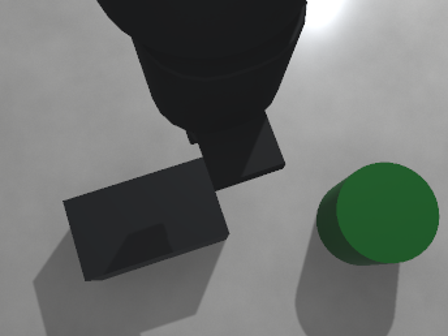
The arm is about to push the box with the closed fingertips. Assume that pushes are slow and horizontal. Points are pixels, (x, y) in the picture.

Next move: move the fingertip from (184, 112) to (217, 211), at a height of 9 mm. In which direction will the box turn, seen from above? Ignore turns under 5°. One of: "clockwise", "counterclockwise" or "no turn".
clockwise

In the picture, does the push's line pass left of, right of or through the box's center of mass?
Right of it

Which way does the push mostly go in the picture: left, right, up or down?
down
